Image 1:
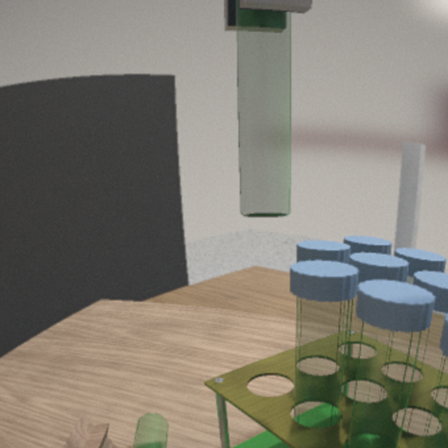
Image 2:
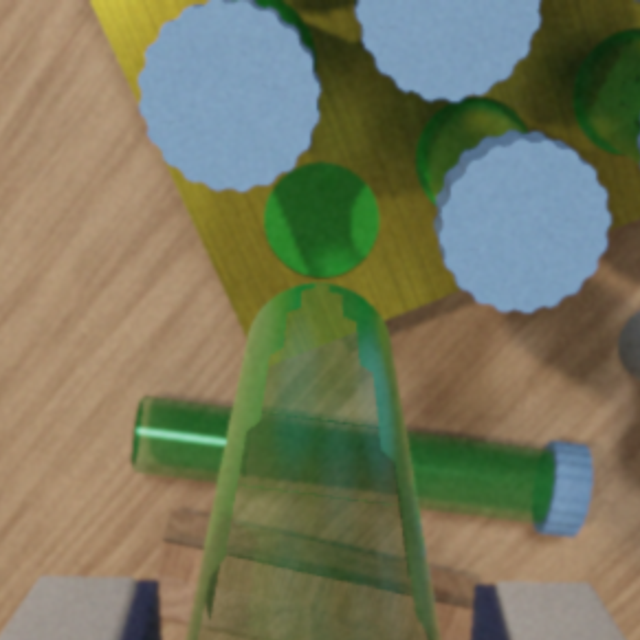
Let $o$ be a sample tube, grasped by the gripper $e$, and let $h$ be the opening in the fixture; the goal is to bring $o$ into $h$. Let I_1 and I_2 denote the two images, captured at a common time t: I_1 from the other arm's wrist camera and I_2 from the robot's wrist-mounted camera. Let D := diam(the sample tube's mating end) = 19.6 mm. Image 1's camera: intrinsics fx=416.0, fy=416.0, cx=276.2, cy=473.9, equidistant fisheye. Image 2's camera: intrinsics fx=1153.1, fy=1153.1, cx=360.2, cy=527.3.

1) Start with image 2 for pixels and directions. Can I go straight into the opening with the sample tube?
Yes. It's lined up and straight, so push it straight in.
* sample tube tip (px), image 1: (265, 214)
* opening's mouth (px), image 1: (270, 383)
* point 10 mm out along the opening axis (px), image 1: (270, 365)
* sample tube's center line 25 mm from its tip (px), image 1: (265, 154)
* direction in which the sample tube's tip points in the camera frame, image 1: [0.00, 0.74, 0.68]
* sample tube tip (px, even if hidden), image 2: (319, 352)
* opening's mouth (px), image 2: (321, 221)
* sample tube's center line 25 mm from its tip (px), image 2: (317, 419)
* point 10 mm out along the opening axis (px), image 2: (321, 232)
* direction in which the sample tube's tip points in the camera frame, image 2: [-0.03, -0.44, 0.90]
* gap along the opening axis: 79.7 mm
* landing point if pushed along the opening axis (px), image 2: (321, 227)
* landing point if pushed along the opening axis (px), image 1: (268, 384)
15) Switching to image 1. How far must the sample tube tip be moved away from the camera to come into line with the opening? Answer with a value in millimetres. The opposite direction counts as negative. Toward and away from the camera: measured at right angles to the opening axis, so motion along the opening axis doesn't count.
0.2
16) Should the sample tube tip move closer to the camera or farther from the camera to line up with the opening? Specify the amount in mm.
0.2 mm farther
